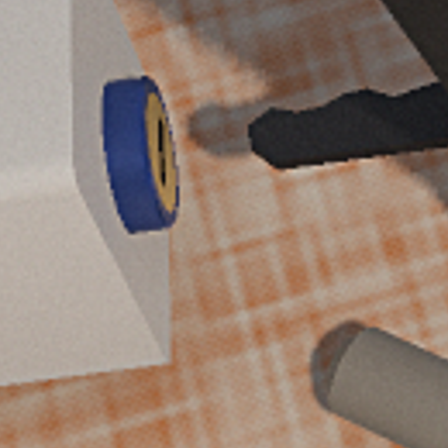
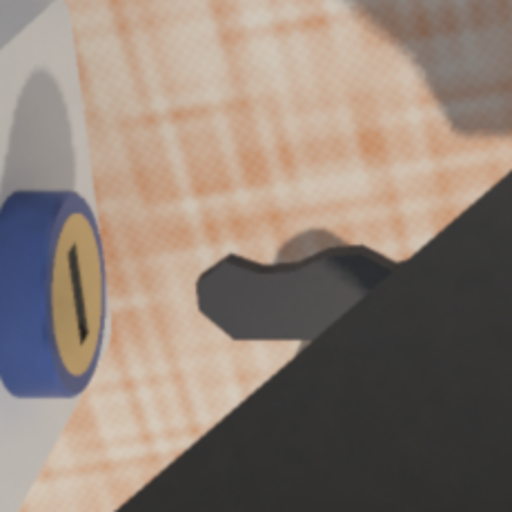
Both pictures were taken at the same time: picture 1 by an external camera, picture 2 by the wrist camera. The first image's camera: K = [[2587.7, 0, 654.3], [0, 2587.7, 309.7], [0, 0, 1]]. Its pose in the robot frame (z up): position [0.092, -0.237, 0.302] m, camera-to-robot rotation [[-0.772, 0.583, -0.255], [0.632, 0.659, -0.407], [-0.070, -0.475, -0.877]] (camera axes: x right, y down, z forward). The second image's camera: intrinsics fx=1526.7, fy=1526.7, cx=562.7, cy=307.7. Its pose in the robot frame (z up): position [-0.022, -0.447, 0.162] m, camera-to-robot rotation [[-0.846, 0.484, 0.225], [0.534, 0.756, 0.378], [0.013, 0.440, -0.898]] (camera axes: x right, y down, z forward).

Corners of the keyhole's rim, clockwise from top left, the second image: (75, 241), (88, 333), (80, 347), (66, 253)
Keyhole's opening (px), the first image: (161, 152)
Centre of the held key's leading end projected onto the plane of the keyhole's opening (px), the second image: (77, 292)
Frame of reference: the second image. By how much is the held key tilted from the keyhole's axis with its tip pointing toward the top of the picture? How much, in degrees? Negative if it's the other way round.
0
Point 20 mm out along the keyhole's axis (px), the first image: (321, 130)
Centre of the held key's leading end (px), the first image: (250, 138)
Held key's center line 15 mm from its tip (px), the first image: (370, 122)
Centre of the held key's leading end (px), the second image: (199, 292)
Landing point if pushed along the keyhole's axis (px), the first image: (161, 151)
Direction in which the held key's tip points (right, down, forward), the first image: [-0.99, 0.14, 0.00]
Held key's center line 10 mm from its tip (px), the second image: (307, 292)
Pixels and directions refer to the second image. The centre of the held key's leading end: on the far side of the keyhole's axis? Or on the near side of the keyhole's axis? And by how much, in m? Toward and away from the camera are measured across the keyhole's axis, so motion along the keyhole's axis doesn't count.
0.0000 m
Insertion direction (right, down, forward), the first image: [-0.99, 0.13, 0.01]
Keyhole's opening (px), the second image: (77, 294)
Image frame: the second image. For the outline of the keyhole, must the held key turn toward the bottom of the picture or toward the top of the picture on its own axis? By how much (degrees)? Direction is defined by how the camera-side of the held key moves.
0°
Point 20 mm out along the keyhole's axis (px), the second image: (295, 294)
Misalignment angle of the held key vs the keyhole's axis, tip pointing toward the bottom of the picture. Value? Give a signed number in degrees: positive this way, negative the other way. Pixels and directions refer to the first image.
0
